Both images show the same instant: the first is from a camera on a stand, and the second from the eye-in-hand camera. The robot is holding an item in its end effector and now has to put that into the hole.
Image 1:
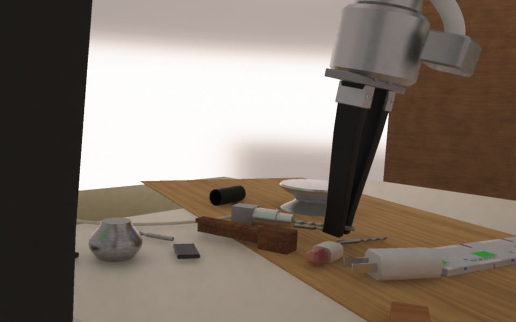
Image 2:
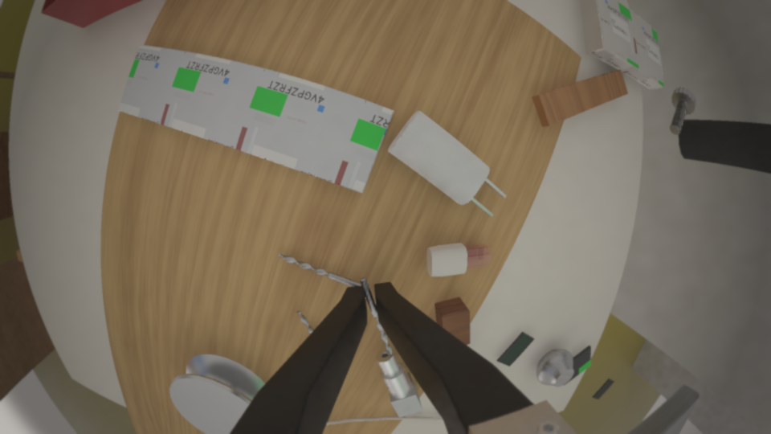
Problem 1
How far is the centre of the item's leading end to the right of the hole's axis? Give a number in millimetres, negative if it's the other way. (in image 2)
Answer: +3.5

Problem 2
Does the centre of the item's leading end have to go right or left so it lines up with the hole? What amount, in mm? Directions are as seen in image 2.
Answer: 3.5 mm left

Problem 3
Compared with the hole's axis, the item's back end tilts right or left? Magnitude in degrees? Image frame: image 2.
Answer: 2° right
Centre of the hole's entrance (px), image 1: [293, 221]
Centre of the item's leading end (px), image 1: [293, 221]
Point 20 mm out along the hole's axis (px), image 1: [315, 224]
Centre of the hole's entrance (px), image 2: [384, 355]
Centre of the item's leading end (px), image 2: [390, 352]
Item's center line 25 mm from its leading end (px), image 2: [378, 322]
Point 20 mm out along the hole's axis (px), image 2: [373, 331]
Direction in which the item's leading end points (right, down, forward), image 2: [0.27, 0.93, 0.26]
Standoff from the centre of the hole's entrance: 1.1 mm
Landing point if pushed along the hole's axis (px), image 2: [390, 354]
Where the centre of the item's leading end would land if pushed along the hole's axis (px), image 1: [292, 221]
